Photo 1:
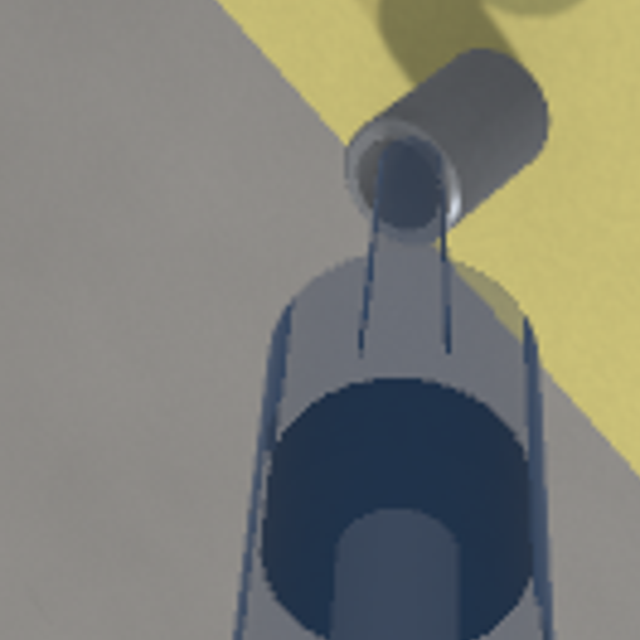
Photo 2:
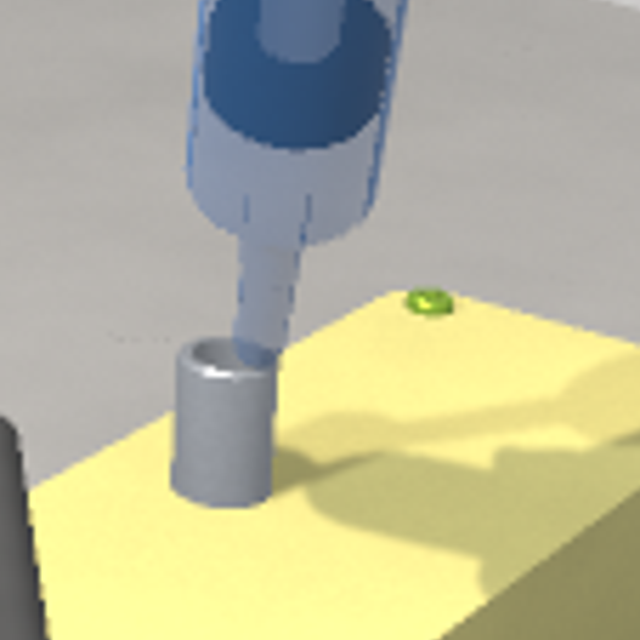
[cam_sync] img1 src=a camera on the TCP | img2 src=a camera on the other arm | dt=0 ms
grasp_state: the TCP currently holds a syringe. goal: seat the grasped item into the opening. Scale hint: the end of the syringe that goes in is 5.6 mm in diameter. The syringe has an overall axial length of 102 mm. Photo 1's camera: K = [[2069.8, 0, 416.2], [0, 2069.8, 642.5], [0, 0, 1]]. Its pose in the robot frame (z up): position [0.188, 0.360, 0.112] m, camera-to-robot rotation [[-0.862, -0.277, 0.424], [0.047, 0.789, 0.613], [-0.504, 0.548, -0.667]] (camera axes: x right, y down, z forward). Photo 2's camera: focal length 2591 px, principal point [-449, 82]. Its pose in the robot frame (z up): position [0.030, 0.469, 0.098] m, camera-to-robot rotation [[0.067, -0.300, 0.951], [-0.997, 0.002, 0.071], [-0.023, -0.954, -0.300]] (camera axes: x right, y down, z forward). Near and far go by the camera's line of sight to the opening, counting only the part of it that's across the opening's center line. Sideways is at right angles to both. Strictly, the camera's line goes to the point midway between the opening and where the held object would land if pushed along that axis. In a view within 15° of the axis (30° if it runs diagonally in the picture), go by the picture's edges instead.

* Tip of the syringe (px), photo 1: [411, 166]
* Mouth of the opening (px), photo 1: [398, 185]
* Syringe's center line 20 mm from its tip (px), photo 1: [405, 328]
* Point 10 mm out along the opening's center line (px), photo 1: [321, 245]
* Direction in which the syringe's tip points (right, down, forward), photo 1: [0.02, -0.67, 0.75]
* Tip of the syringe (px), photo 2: [258, 349]
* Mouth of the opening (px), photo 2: [228, 354]
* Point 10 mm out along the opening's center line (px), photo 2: [234, 254]
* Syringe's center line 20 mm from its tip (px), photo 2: [276, 209]
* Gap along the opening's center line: 1.4 mm
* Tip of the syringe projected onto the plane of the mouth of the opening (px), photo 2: [258, 363]
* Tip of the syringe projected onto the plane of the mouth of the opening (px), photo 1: [421, 158]

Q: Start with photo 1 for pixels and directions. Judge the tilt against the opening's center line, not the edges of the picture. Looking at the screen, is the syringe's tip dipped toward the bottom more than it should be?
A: No

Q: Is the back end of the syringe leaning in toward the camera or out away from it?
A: toward

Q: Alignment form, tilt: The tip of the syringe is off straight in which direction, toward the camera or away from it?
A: The tip is off straight by 20.3° away from the camera.

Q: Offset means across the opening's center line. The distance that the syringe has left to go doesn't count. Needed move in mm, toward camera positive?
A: -3.1 mm

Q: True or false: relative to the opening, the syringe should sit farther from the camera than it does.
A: True
